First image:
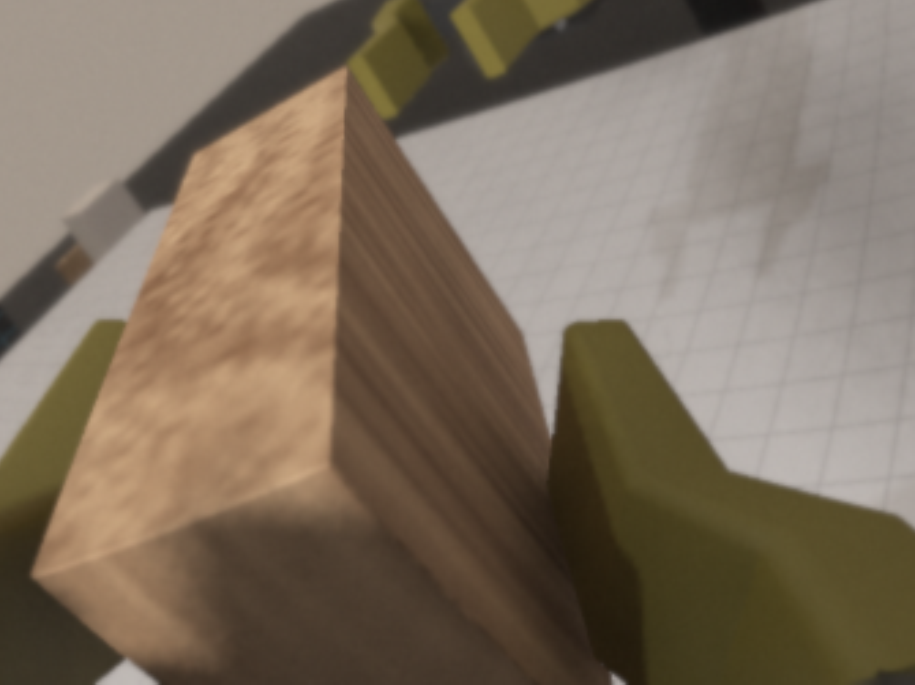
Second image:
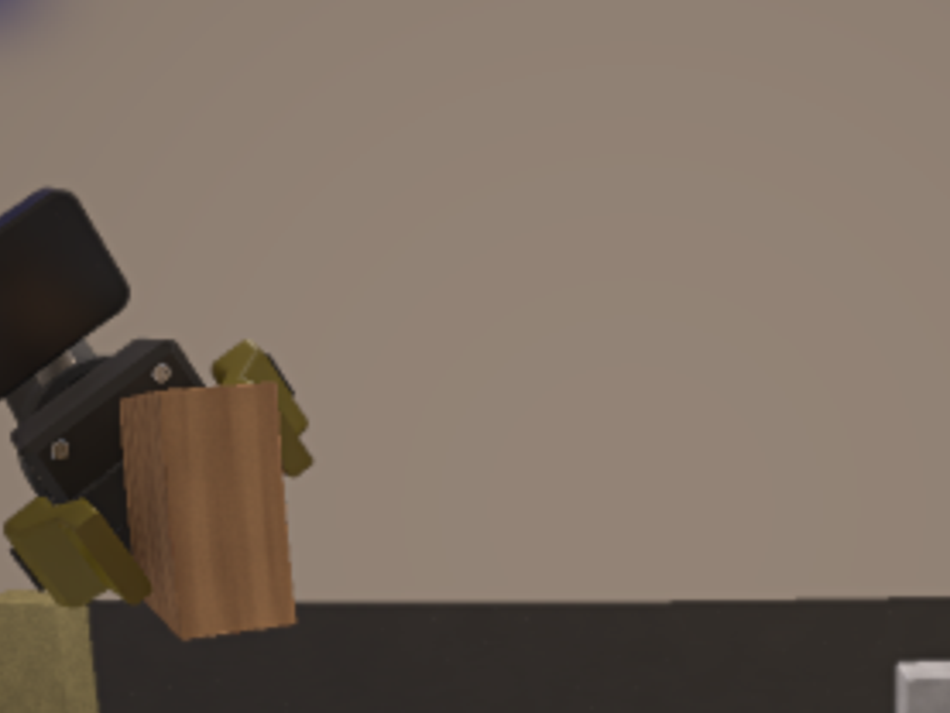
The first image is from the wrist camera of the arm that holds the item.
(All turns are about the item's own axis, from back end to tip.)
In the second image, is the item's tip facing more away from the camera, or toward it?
toward
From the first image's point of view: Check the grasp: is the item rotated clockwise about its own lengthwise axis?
no
